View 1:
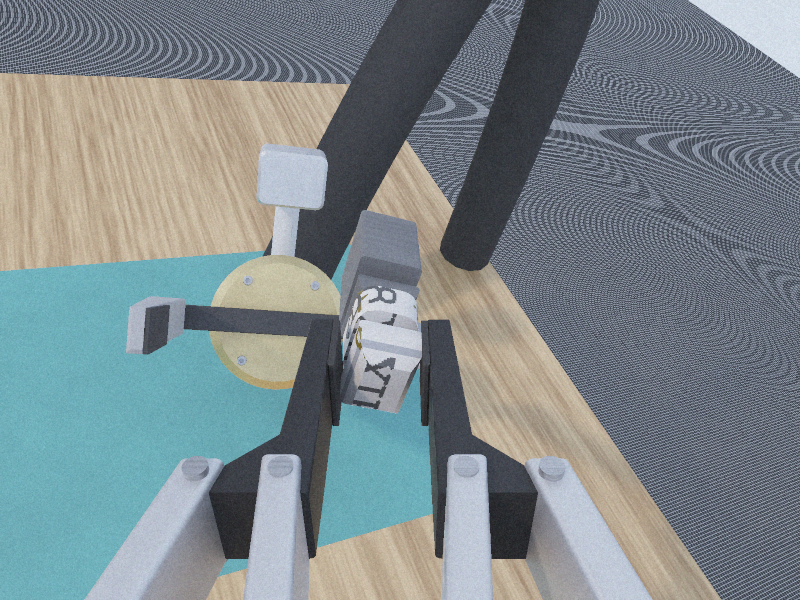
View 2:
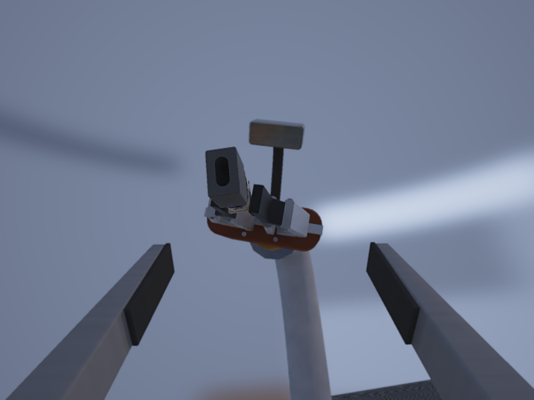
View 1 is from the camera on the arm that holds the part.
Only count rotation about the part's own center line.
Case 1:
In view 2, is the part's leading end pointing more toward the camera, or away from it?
toward
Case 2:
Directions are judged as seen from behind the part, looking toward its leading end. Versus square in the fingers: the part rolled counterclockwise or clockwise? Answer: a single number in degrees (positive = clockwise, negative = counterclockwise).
+17
